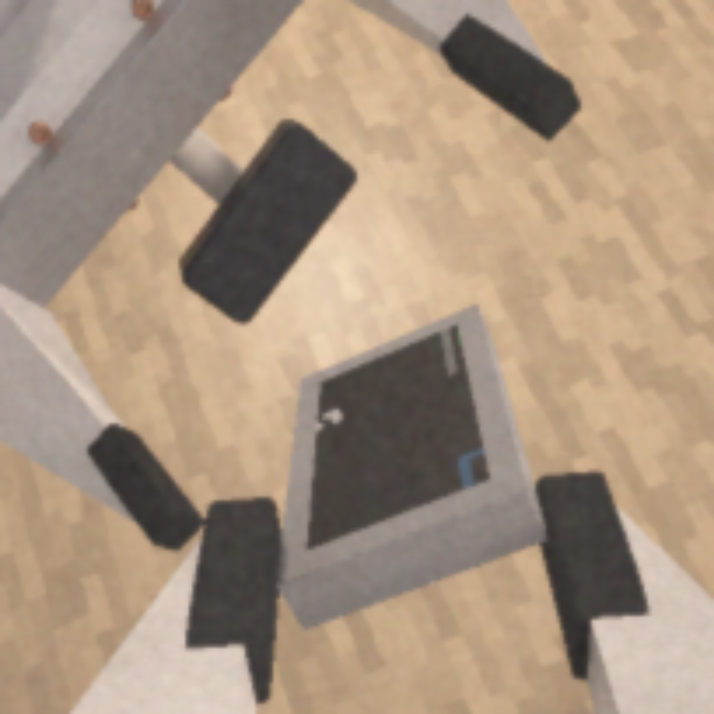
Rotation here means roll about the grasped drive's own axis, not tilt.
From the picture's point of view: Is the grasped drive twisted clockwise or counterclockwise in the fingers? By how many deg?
counterclockwise, 19.8 degrees
